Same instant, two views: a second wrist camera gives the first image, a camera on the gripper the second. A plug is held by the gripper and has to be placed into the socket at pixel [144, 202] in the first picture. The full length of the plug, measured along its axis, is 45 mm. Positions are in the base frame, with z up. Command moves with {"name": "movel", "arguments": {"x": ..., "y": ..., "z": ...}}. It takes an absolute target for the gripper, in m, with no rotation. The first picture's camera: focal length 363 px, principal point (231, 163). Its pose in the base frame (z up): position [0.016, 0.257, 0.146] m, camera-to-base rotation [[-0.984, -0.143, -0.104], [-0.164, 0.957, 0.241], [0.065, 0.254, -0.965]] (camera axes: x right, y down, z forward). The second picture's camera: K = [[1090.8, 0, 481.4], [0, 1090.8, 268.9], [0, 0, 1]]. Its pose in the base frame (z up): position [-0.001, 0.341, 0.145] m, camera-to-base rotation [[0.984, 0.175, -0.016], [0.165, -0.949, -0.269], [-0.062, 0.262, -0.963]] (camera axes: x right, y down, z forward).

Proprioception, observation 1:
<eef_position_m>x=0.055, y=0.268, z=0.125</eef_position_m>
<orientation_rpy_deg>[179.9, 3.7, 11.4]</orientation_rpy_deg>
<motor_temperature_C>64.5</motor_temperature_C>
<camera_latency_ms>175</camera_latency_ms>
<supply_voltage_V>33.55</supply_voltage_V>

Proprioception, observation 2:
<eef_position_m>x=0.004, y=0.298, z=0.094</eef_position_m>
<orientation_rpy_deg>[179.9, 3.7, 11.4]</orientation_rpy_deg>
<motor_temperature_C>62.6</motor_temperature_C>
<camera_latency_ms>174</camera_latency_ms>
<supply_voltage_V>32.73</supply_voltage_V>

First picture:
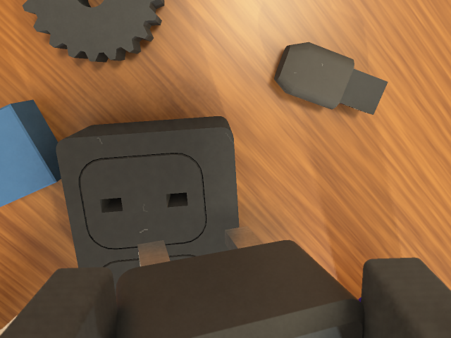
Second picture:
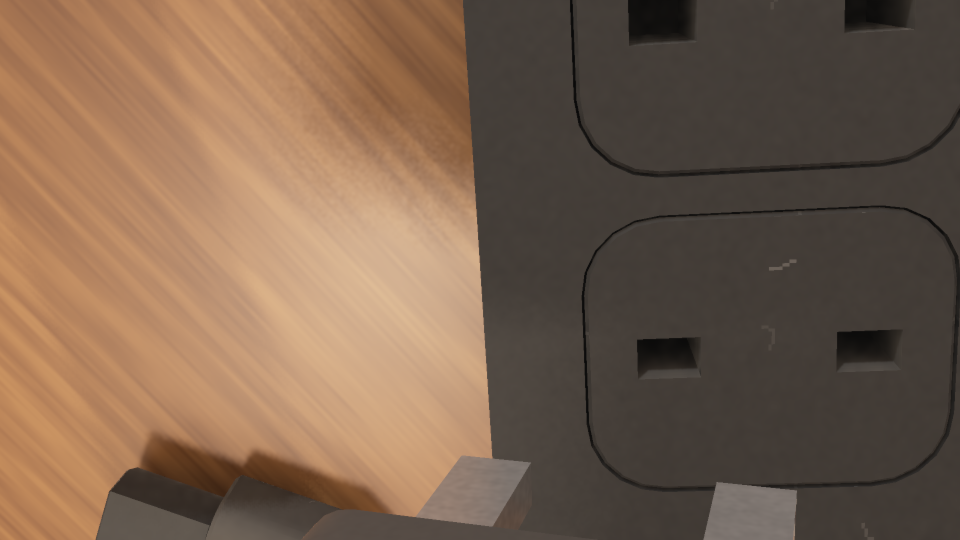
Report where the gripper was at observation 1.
x=0.055, y=0.268, z=0.125
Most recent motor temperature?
62.6 C
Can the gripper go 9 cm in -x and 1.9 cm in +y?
{"name": "movel", "arguments": {"x": -0.086, "y": 0.317, "z": 0.094}}
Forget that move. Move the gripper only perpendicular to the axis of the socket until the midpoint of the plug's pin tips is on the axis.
{"name": "movel", "arguments": {"x": 0.022, "y": 0.302, "z": 0.094}}
